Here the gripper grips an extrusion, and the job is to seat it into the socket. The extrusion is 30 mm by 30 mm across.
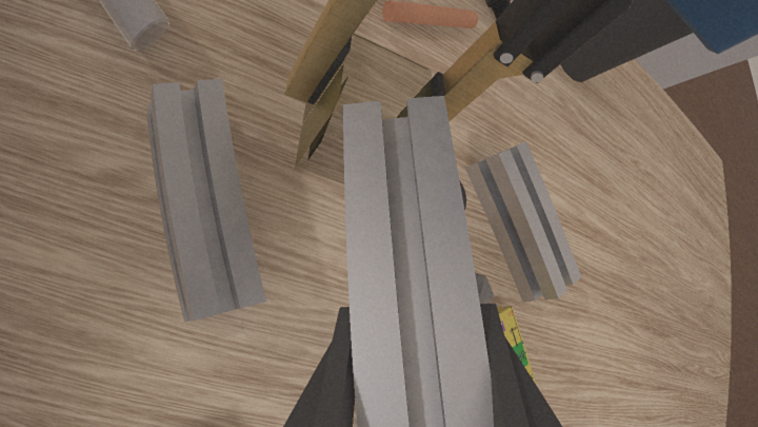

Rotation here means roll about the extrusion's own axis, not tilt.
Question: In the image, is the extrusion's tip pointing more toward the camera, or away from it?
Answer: away

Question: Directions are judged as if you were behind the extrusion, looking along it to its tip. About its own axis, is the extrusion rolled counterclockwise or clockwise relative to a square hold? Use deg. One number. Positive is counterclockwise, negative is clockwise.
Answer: 0
